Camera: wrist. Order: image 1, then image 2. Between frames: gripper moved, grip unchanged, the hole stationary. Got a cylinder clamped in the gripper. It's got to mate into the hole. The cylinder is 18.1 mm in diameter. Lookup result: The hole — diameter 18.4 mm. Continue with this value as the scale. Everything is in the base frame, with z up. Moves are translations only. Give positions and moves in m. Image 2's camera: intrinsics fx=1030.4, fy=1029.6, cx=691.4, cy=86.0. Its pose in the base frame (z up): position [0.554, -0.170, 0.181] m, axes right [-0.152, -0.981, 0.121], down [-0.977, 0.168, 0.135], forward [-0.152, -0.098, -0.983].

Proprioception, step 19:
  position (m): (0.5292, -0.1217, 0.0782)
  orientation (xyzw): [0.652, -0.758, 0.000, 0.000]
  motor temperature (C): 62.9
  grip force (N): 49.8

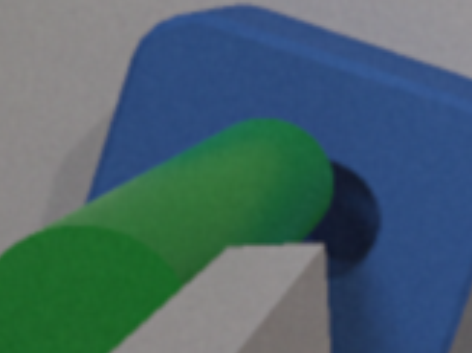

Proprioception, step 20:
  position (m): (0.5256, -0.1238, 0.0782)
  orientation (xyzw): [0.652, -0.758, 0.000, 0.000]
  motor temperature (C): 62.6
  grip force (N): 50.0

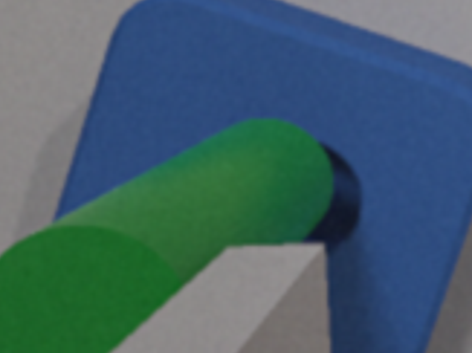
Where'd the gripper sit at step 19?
(0.5292, -0.1217, 0.0782)
